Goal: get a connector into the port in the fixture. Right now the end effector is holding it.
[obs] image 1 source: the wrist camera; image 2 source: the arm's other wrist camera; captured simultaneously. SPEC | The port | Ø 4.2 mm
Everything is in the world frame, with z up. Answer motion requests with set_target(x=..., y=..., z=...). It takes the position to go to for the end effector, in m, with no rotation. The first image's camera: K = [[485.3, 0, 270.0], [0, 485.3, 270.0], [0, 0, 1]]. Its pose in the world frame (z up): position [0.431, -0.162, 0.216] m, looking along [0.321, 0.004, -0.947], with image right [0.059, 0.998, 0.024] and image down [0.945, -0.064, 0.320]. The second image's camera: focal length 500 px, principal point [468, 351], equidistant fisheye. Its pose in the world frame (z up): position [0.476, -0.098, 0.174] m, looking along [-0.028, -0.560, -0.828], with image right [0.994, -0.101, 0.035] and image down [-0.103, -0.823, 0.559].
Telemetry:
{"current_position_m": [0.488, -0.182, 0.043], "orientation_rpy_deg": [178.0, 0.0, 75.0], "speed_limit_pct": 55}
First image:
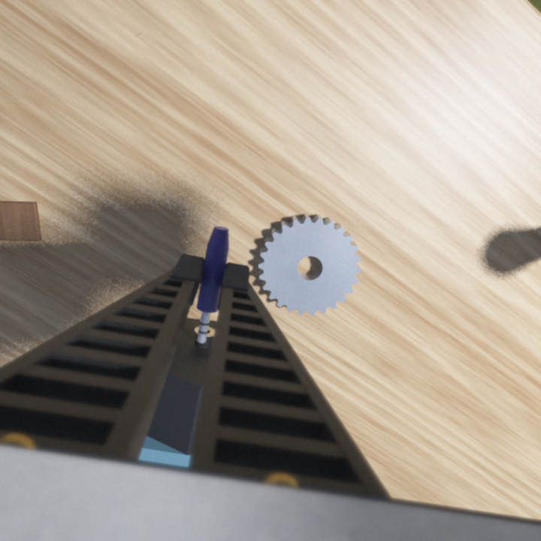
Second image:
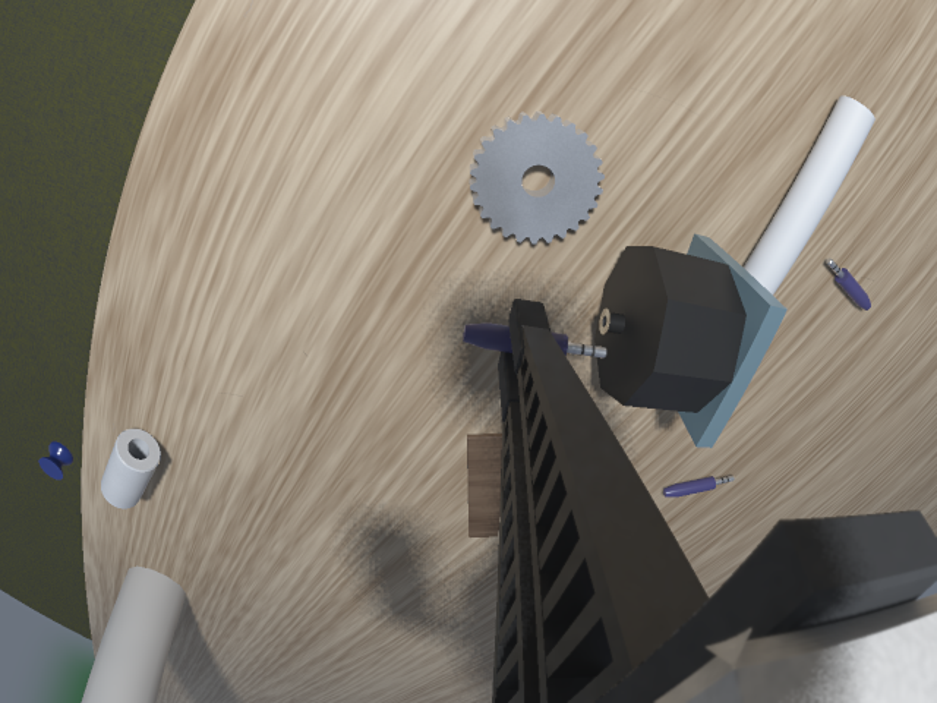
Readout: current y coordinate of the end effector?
-0.182

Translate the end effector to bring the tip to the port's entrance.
set_target(x=0.493, y=-0.183, z=0.023)
